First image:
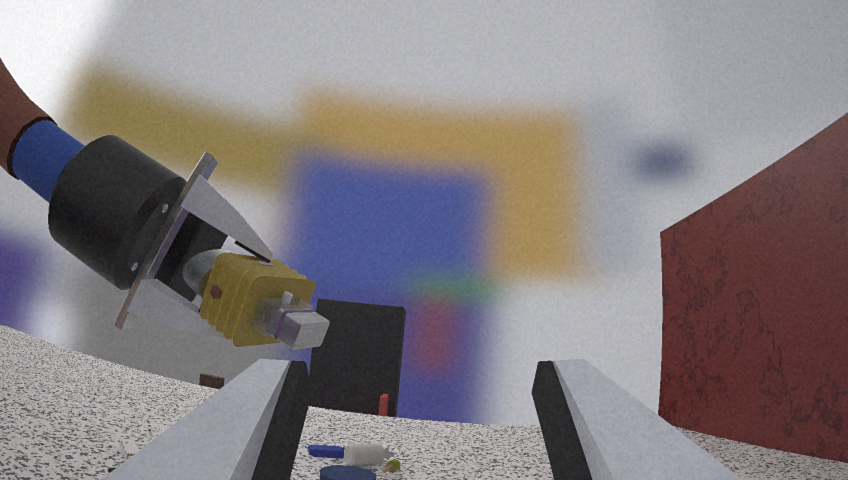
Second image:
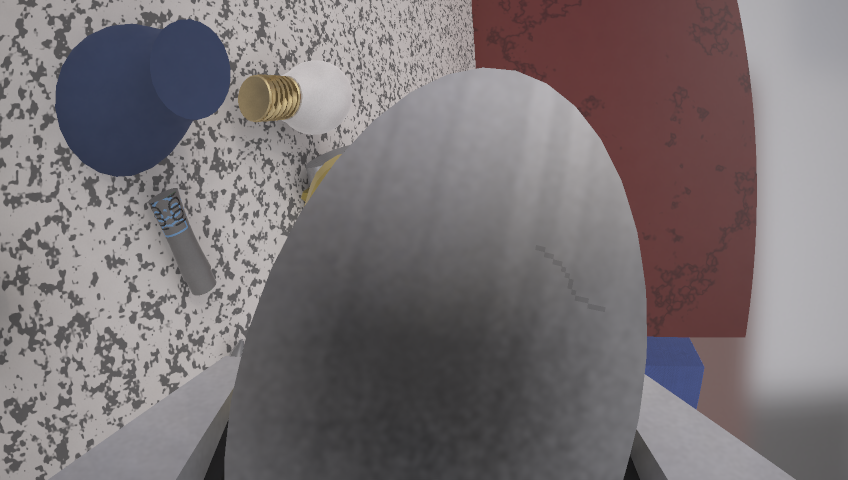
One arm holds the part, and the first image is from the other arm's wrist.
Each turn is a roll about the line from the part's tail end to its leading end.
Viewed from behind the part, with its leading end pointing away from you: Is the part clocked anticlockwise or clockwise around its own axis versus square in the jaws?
clockwise
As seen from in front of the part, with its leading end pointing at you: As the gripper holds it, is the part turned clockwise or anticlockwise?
anticlockwise
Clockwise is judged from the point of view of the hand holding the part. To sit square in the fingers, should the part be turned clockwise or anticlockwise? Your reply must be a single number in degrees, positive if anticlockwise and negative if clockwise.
+13
